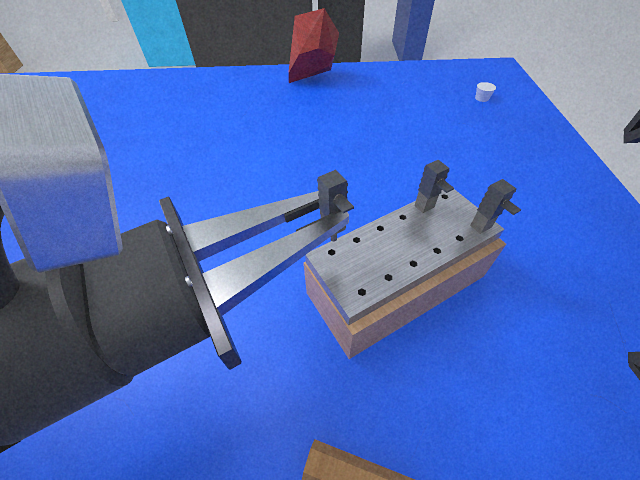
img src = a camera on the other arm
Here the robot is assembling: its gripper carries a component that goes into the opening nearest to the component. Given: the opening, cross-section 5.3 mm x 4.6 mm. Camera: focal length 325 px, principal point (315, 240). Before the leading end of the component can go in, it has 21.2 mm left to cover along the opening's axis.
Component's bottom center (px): (333, 239)
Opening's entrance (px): (331, 252)
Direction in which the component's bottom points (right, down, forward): [0.06, 0.64, 0.77]
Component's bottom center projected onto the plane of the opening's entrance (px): (333, 258)

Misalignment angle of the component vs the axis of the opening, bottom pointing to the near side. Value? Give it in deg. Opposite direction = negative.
1

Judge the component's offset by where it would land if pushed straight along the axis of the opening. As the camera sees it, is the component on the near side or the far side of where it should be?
the near side

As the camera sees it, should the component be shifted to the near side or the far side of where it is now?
the far side

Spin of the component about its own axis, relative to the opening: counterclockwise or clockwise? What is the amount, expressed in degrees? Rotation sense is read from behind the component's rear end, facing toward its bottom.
Unclear from this view: somewhere between 30° clockwise and 13° counterclockwise. I'd look again from closer, or from another side.

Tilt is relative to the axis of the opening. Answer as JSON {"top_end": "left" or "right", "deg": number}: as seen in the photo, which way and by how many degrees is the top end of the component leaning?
{"top_end": "left", "deg": 2}

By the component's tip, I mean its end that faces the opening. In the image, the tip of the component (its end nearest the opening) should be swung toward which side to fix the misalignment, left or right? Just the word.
left
